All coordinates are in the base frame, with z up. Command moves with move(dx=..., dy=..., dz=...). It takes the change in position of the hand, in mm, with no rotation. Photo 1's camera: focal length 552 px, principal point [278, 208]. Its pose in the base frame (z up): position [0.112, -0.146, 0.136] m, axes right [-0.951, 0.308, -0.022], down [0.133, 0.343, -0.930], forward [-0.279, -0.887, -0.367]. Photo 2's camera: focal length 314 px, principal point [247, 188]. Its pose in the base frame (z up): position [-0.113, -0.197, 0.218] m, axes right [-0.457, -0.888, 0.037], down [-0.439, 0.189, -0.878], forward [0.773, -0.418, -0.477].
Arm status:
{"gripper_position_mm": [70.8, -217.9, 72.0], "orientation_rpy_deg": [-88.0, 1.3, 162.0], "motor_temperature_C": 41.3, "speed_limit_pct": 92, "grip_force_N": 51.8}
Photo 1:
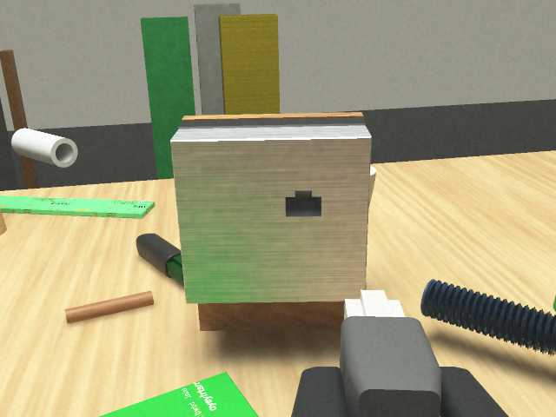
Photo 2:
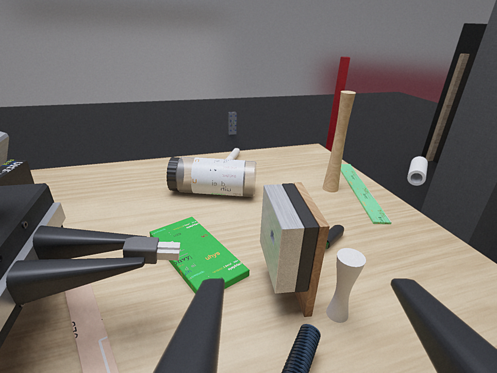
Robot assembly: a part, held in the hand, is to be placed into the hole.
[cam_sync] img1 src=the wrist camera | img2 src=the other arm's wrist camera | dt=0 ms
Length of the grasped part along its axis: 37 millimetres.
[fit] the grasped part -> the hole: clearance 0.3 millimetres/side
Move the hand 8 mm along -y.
move(dx=0.0, dy=-8.0, dz=0.0)
